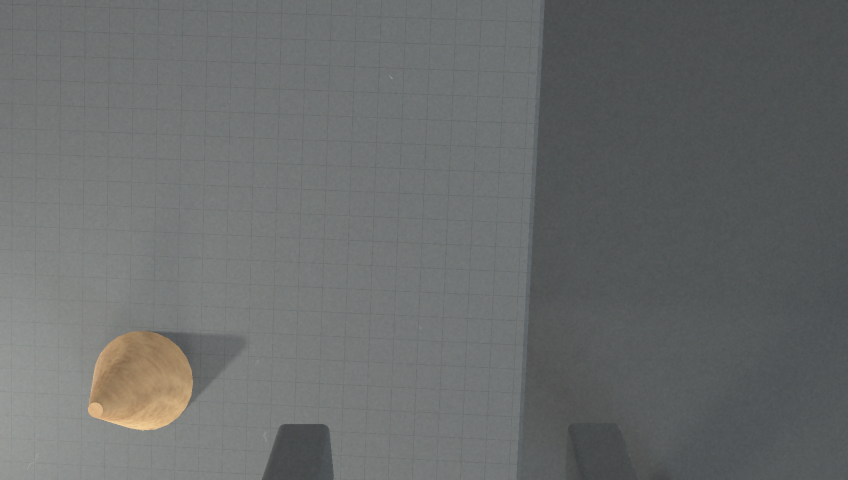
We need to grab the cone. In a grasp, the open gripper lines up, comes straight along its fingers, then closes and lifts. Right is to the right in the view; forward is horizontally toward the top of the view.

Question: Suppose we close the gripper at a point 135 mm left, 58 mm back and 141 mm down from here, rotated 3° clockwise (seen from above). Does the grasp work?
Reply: No
